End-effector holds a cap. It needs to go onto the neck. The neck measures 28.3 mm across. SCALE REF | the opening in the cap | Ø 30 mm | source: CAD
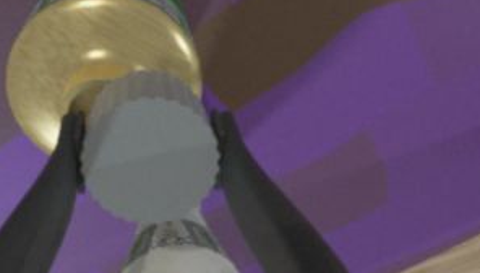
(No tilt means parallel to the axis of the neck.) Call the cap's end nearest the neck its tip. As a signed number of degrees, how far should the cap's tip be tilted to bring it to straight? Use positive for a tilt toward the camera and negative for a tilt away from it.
+7°

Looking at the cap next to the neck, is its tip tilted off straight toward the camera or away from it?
Its tip is tilted off away from the camera.

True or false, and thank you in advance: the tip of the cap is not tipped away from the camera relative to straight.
False

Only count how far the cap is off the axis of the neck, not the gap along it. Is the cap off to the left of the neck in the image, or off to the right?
It's off to the right.

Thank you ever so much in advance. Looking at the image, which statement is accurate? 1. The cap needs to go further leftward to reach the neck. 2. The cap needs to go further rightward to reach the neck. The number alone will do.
1

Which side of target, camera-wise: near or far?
Near.

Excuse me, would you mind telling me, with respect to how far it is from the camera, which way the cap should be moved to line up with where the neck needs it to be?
Farther from the camera
